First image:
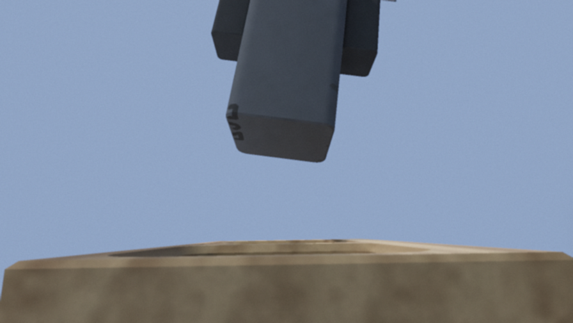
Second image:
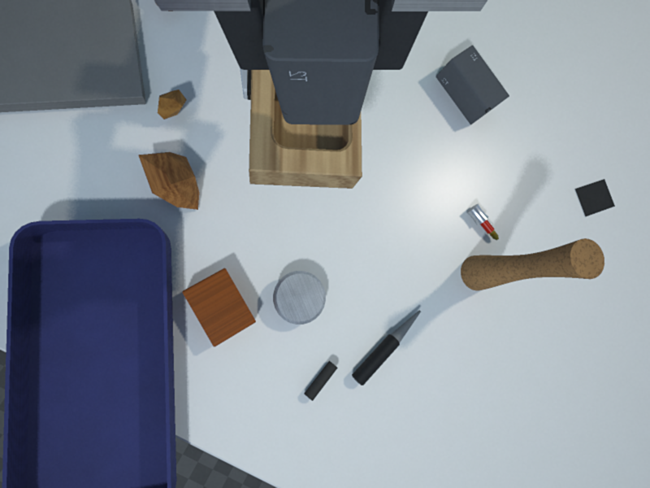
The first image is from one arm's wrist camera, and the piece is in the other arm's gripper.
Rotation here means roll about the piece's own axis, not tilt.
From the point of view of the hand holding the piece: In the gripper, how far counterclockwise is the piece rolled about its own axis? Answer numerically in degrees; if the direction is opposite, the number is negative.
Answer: -1
